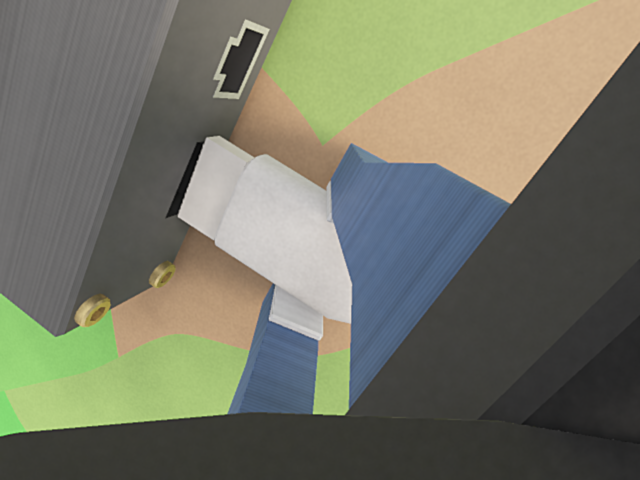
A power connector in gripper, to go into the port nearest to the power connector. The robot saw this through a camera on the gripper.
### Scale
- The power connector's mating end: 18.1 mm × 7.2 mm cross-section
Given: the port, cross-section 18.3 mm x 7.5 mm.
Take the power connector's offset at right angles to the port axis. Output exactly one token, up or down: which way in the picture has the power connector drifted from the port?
up
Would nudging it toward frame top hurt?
Yes
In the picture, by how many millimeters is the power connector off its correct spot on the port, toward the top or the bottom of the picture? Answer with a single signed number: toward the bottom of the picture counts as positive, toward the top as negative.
-1.9 mm
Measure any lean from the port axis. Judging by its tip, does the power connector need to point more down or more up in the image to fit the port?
up
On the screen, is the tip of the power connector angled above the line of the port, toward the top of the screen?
No
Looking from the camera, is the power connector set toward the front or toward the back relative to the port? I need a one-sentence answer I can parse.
It is set toward the front.
